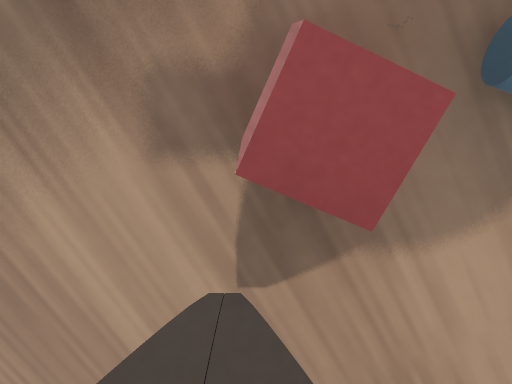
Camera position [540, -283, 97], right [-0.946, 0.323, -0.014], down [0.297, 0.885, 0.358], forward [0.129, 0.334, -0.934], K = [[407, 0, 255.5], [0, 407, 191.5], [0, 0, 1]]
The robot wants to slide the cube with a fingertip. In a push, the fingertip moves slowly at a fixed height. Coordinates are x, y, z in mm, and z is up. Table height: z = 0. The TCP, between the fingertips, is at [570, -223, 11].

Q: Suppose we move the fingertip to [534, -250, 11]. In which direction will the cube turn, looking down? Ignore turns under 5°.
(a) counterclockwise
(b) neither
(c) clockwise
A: a

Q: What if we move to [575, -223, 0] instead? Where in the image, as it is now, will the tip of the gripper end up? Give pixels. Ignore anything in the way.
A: [212, 295]

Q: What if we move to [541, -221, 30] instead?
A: [353, 344]
